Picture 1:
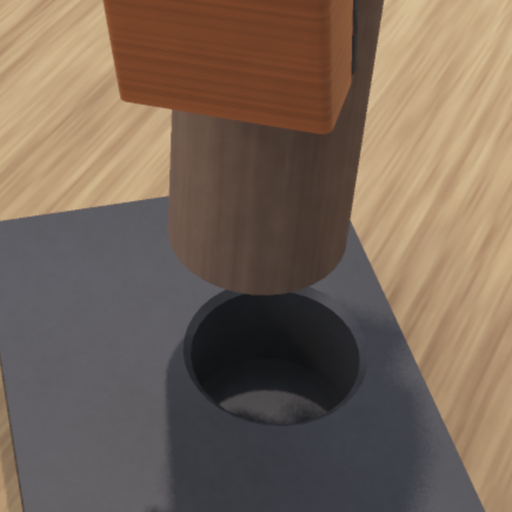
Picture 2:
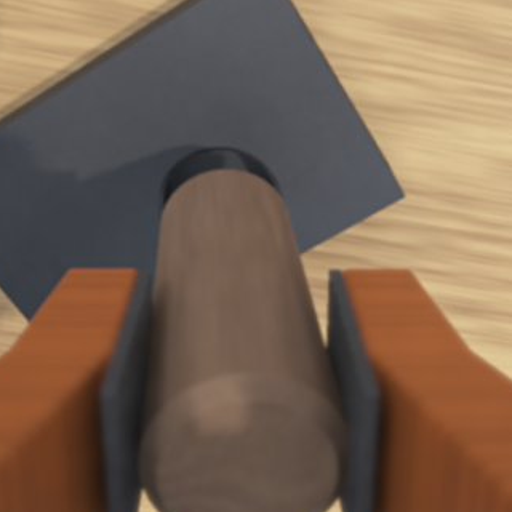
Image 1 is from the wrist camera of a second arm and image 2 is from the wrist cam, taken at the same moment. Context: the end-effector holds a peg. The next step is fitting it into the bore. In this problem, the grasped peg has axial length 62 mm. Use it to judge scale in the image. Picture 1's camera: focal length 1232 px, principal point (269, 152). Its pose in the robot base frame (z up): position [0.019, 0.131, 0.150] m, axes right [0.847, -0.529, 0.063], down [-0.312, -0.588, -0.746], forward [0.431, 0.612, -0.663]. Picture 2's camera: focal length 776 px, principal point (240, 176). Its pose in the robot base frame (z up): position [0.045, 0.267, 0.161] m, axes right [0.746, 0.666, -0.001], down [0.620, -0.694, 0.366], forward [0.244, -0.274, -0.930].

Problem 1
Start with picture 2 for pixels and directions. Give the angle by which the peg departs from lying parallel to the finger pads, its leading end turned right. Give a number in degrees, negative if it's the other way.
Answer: -3
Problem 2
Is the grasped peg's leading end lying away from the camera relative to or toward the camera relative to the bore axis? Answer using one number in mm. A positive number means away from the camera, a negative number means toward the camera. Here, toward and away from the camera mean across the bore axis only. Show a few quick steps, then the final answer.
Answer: Picture 2: leading end at (225, 225), bore at (220, 206)
Picture 1: leading end at (256, 242), bore at (275, 349)
Let g be the gap along the axis, d the offset away from picture 2's camera, and s the offset to the right in picture 2
s ≈ 1.1 mm
In picture 2 it looks 3.3 mm out along the axis: 0.4 g + 0.92 d - 0.01 s = 3.3
In picture 1 it looks 13.1 mm out along the axis: 0.64 g - 0.19 d + 0.75 s = 13.1
Solving: g = 17.9 mm, d = -4.2 mm
Answer: -4.2
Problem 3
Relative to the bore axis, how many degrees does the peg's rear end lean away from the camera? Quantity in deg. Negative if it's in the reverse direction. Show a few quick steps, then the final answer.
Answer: If it were straight, the peg would be seen about 25° from end-on
It's seen about 25° from end-on
Its rear end leans 25 - 25 = 0°
Answer: 0
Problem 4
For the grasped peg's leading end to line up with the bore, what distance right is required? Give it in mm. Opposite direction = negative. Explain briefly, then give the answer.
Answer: Leading end at (225, 225), bore at (220, 206)
Gap along the axis ≈ 18.1 mm
Pushed straight in, it lands at (226, 186)
Its miss has a component of 5.5 px right
Scale that way ≈ 5.0 px/mm
Offset = 5.5 / 5.0 = 1.1 mm
Answer: -1.1
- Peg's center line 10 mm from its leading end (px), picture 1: (262, 182)
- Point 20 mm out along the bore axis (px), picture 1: (286, 247)
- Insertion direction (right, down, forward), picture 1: [-0.06, 0.75, 0.66]
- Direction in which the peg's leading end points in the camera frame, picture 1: [-0.07, 0.78, 0.62]
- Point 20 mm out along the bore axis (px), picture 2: (217, 251)
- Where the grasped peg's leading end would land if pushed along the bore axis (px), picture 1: (249, 333)
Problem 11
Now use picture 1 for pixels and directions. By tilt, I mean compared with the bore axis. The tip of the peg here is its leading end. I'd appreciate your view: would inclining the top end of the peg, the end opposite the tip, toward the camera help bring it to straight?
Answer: Yes
